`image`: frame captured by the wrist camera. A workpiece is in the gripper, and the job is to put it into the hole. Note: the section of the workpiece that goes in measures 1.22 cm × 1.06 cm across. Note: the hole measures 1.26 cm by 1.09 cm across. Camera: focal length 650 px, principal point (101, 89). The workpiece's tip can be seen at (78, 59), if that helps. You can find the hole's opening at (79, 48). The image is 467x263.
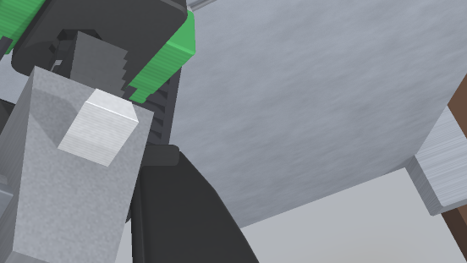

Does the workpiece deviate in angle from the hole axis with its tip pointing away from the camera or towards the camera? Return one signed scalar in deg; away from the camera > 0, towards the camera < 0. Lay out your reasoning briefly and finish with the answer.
If it were straight, the workpiece would be seen about 45° from end-on
It's seen about 39° from end-on
Its back end leans 45 - 39 = 6° towards the camera, so its tip points away from the camera
Answer: 6

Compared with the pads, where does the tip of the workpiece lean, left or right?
Right

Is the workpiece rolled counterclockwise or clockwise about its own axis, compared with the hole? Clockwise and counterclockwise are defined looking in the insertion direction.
Counterclockwise

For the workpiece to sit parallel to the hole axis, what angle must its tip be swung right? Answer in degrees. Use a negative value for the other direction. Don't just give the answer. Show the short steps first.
Tip at (78, 59)
30 mm back along its center line: (60, 169)
If it were straight, that would be at (73, 182)
The difference has a component of 13.1 px left
At about 5.89 px/mm, that's 13.1 / 5.89 = 2.2 mm
Its back end leans asin(2.2 / 30) = 4° that way, so its tip points right
Answer: -4
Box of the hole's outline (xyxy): [50, 28, 107, 67]
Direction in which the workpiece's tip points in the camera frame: [0.08, -0.65, 0.76]
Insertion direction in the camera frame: [0.01, -0.74, 0.68]
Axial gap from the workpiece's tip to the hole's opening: 3.1 mm
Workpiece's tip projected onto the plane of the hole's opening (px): (79, 49)
